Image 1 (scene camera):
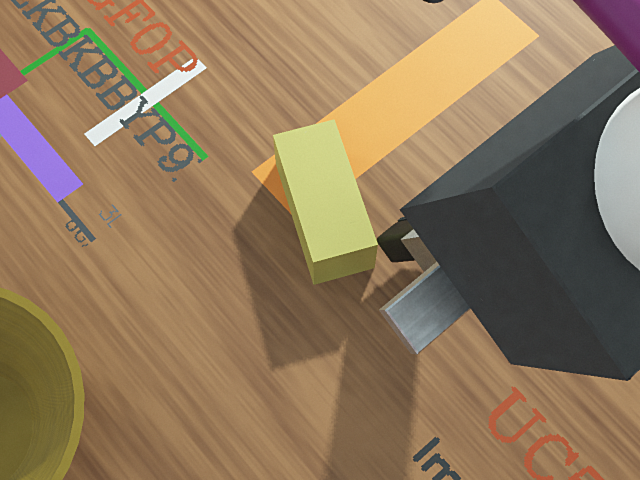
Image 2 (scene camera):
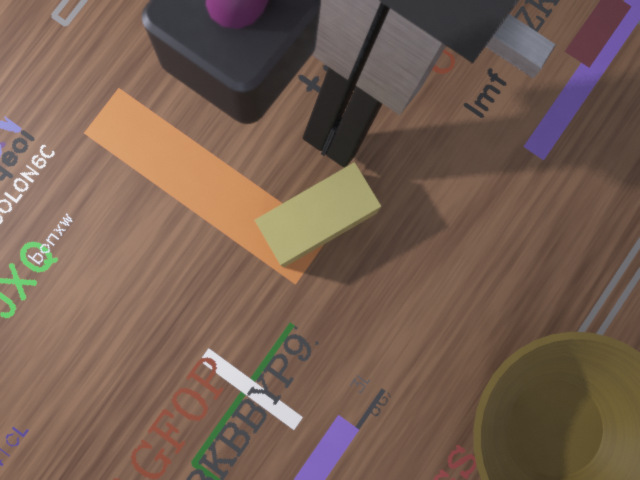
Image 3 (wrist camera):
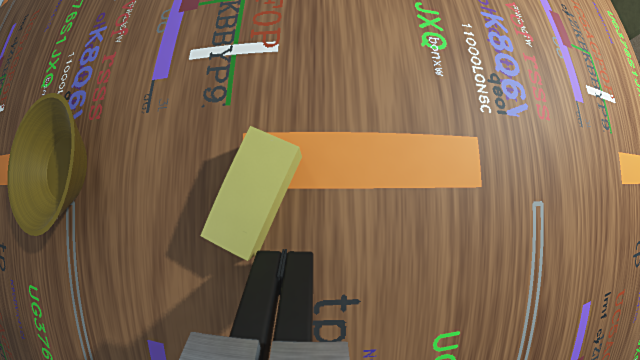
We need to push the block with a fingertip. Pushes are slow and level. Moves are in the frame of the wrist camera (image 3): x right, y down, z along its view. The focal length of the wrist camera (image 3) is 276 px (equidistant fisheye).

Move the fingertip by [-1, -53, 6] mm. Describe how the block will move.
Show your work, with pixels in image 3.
The push goes from [285, 259] to [284, 151].
In image 3, it goes mostly up.
The center of mass is at [253, 193].
The push's line passes right of the center of mass.
Pushing up, right of the center of mass, turns it counterclockwise.
Answer: It slides, and turns counterclockwise by about 15° (seen from above).

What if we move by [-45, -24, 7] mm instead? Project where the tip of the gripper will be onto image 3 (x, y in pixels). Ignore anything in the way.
[204, 208]

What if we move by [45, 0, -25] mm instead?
[388, 274]
